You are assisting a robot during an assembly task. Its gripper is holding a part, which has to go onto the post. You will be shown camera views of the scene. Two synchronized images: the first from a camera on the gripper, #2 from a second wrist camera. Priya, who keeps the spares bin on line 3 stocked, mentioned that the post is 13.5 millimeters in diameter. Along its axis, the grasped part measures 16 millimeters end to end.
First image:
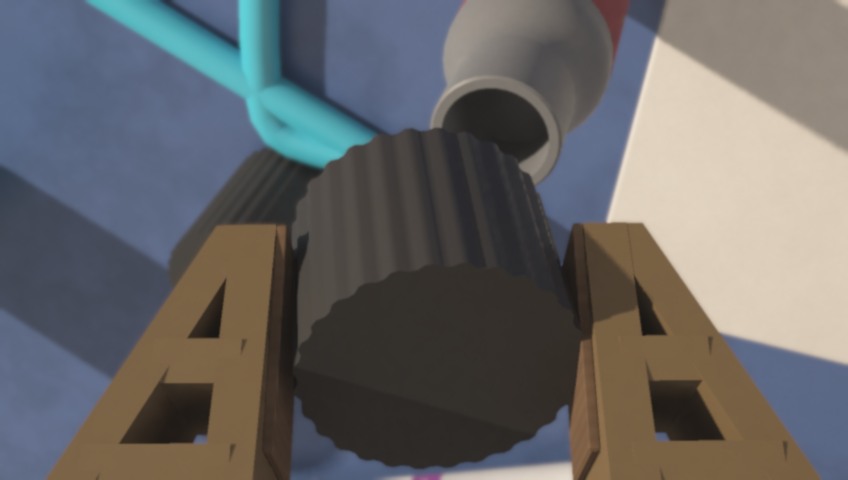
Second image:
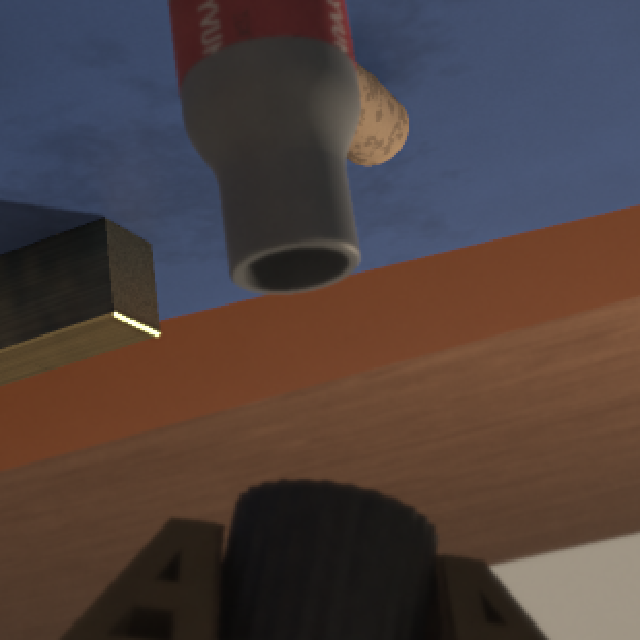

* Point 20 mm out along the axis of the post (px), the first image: (450, 244)
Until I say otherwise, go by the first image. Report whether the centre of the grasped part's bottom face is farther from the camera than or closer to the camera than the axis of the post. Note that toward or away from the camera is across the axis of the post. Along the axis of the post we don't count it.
Closer
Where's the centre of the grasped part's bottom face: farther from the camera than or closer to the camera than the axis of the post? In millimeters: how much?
Closer, 4 mm
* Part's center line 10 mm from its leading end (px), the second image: (318, 623)
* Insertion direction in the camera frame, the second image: [-0.16, -0.90, 0.40]
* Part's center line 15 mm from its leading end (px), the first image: (439, 369)
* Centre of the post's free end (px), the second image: (295, 269)
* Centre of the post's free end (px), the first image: (494, 138)
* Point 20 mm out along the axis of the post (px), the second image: (323, 458)
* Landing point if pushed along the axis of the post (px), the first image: (482, 98)
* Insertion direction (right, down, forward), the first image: [0.24, -0.53, 0.81]
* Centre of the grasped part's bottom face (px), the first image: (418, 233)
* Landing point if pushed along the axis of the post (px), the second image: (301, 285)
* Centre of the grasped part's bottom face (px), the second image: (336, 523)
